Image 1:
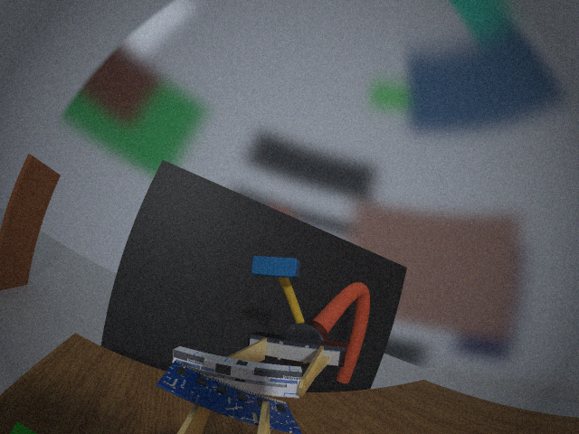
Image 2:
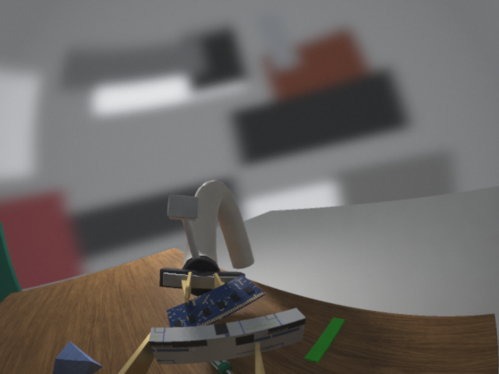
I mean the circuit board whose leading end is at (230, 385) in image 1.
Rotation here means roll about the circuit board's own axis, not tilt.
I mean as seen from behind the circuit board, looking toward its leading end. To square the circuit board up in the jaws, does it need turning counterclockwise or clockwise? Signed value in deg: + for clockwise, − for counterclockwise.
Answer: -25

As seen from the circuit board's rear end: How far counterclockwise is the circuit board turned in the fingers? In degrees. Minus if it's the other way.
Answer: -25

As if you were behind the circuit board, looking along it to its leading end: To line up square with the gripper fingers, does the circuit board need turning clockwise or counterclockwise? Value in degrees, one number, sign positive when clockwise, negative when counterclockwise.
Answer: -25
